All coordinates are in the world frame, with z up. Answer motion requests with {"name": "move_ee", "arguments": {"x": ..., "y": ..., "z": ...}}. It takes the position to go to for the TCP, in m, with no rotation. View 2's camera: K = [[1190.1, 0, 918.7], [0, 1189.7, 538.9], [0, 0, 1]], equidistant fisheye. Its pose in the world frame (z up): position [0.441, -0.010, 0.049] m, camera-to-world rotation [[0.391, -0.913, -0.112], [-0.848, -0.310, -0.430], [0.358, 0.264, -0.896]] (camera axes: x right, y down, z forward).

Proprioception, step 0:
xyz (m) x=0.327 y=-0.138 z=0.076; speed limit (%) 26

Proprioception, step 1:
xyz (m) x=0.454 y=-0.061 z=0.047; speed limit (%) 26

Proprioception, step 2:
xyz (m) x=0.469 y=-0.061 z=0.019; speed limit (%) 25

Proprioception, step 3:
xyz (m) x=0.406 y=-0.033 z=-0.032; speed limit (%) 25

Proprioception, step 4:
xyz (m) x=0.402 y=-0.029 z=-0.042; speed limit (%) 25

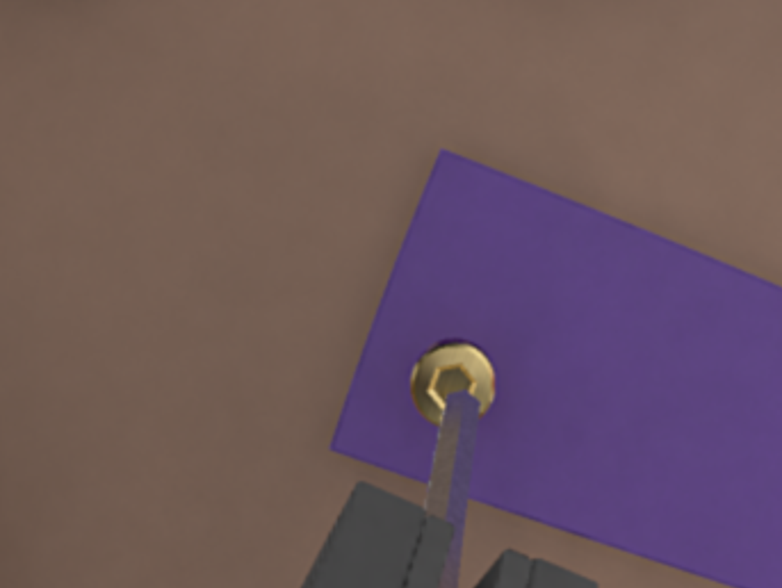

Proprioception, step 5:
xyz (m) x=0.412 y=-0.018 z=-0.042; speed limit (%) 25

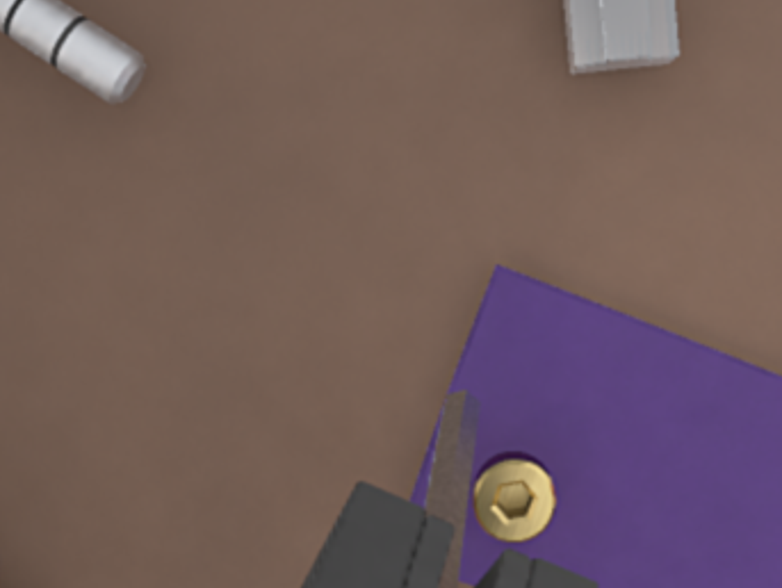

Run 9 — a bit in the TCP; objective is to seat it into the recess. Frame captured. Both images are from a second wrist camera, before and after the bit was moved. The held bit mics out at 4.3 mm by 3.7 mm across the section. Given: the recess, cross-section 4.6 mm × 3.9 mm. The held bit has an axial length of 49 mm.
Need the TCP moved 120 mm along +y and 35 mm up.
{"name": "move_ee", "arguments": {"x": 0.412, "y": 0.102, "z": -0.007}}
